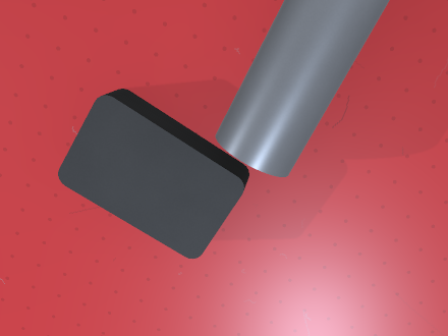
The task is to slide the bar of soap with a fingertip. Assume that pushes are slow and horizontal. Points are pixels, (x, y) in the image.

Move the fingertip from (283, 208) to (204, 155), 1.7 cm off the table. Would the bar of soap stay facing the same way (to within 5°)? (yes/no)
no
